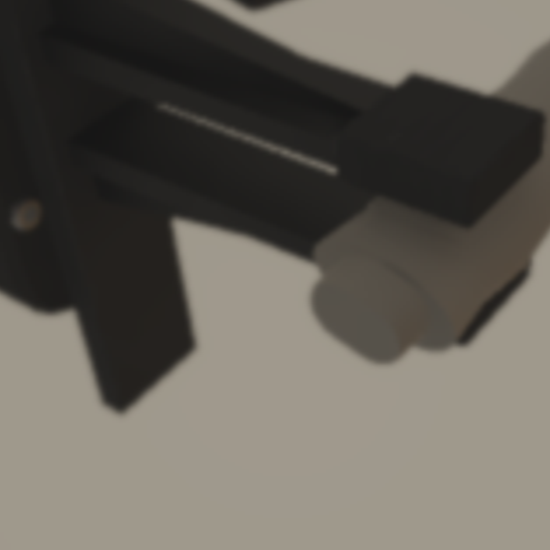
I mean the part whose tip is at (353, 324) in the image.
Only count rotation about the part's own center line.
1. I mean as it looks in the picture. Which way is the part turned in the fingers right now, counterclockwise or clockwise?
clockwise
